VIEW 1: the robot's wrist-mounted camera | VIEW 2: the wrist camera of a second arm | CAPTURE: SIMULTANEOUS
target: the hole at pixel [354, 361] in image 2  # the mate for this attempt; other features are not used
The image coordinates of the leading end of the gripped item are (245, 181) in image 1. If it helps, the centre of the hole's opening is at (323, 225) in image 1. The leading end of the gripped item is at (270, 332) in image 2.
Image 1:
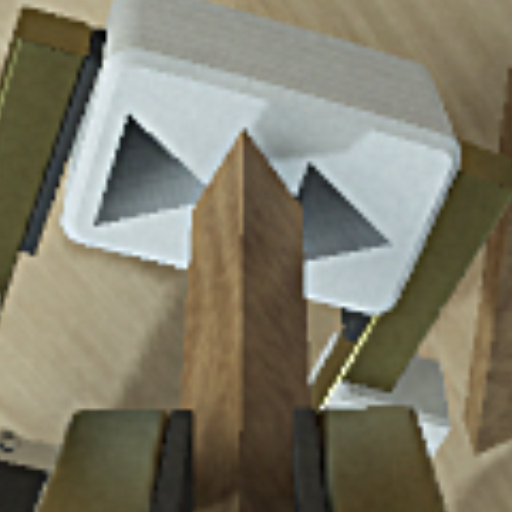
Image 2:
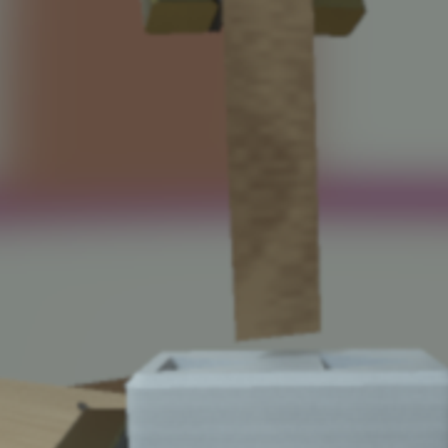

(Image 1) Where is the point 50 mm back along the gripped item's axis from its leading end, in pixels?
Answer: (243, 445)

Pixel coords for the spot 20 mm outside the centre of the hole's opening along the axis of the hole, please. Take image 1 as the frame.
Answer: (338, 304)

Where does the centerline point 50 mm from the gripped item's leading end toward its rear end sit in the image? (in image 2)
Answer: (260, 29)

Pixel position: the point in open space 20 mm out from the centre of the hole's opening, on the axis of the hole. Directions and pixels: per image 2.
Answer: (354, 236)

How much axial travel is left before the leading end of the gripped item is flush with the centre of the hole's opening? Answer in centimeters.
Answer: 0.4 cm

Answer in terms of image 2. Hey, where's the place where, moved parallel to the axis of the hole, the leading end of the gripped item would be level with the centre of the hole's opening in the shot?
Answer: (270, 357)

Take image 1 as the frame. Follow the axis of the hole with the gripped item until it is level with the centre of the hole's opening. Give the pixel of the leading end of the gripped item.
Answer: (244, 166)

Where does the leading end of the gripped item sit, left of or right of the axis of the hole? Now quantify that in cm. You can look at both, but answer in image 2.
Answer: Left, 1.4 cm

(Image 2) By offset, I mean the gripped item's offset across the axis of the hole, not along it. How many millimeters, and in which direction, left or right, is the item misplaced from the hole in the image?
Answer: 14 mm, left

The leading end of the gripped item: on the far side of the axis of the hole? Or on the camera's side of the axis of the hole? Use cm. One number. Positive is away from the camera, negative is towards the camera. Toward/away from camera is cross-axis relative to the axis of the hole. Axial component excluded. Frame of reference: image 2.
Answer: 0.5

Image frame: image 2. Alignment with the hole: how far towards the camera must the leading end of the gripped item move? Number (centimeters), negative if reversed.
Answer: 0.5

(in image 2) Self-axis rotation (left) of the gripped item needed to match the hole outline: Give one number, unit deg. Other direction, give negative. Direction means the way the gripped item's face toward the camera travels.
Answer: -9.7

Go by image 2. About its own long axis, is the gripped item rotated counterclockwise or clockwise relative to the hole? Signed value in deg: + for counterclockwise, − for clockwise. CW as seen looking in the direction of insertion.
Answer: -9.7

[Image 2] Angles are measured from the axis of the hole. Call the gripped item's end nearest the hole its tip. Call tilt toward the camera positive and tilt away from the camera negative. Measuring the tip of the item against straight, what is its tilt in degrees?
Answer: -5.9°

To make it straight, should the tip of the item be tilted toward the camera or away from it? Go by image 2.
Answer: The tip should be tilted 5.9° toward the camera.
